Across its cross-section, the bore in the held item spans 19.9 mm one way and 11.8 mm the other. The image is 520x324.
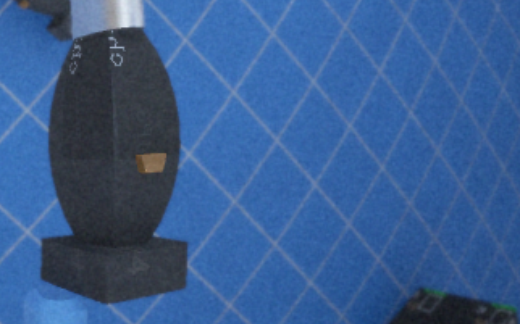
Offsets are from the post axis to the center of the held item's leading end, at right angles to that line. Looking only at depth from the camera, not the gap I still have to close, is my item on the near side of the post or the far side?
It's on the far side.

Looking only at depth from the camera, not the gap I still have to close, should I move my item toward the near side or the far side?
Toward the near side.

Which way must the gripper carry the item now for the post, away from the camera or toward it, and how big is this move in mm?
Toward the camera, 4 mm.

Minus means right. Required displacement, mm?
10 mm

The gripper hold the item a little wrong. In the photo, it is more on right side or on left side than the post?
Right side
